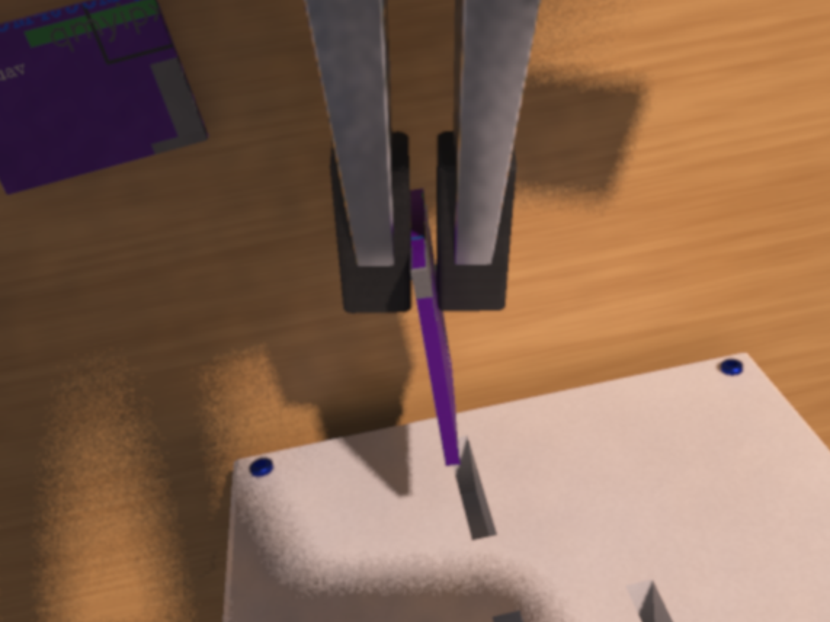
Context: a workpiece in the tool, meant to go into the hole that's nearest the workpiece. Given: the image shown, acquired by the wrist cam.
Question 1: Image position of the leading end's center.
(449, 413)
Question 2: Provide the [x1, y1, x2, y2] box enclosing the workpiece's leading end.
[439, 366, 460, 467]
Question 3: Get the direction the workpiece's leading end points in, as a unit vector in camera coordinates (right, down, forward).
[0.12, 0.85, 0.51]
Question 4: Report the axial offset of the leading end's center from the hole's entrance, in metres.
0.018
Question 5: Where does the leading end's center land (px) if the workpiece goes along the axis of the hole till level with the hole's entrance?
(464, 504)
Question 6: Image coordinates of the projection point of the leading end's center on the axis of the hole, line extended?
(455, 394)
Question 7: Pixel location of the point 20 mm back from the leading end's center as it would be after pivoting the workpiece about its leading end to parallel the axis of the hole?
(429, 298)
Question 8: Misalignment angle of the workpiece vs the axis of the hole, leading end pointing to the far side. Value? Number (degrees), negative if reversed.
2
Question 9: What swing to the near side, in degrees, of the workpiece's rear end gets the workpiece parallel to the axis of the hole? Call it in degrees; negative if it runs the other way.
-2
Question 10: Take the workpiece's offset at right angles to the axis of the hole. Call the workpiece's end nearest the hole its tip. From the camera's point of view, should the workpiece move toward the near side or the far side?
Toward the far side.
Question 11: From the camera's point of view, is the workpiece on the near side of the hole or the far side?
The near side.
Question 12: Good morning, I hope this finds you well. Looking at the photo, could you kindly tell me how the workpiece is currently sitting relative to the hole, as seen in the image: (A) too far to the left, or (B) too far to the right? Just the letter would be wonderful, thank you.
A
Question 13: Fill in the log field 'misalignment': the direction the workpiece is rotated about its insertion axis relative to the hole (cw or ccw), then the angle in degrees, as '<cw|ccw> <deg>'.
cw 7
